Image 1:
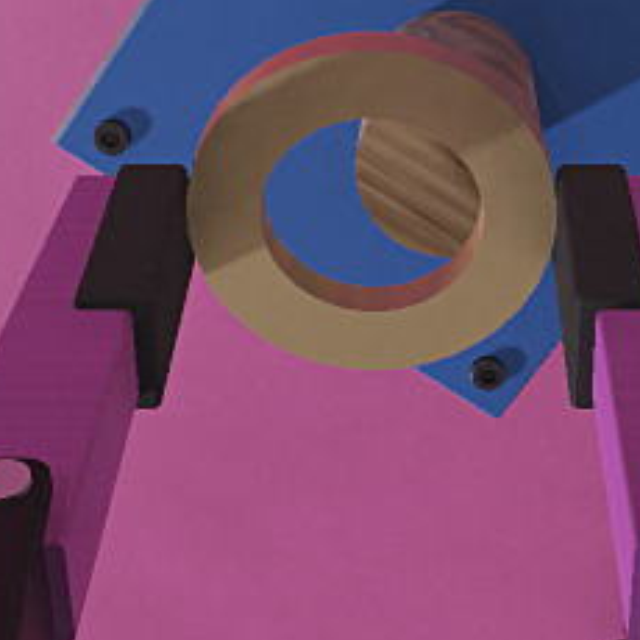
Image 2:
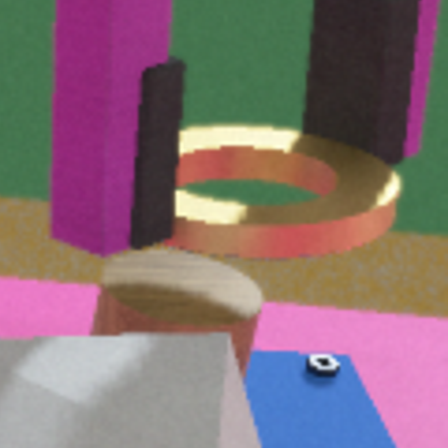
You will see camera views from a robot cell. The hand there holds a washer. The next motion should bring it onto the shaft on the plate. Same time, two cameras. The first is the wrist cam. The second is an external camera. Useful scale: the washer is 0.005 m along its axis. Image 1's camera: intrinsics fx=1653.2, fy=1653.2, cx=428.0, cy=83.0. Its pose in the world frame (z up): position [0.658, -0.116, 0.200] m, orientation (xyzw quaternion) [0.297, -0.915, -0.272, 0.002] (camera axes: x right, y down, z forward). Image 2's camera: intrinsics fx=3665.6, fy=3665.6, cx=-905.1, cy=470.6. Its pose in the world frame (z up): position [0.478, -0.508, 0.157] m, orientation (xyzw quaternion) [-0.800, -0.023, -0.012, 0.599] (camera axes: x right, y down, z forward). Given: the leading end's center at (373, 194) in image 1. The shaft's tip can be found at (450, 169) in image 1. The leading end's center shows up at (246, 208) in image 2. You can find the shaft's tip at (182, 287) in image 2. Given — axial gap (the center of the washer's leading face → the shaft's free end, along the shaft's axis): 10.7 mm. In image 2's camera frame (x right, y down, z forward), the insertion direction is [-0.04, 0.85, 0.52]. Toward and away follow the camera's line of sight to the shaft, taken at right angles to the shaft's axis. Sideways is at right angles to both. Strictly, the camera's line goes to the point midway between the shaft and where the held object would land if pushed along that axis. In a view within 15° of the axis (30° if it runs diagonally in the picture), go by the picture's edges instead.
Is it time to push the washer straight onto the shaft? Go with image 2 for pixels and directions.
Not yet. Swing the washer's rear end 7.1 deg right and 4.6 deg closer to the camera, pivoting on its leading end. Shift the washer 5.9 mm left and 5.8 mm closer to the camera. Then push it straight on.
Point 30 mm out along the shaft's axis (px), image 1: (451, 282)
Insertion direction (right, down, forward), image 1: [0.01, -0.31, 0.95]
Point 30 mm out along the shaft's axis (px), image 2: (226, 87)
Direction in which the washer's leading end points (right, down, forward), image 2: [0.05, 0.91, 0.42]
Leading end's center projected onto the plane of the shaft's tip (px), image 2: (230, 277)
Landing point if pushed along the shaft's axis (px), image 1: (377, 159)
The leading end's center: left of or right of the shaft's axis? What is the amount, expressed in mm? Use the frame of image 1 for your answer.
8.2 mm left
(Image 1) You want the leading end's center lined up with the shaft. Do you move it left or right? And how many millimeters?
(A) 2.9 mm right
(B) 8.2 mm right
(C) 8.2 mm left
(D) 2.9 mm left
B
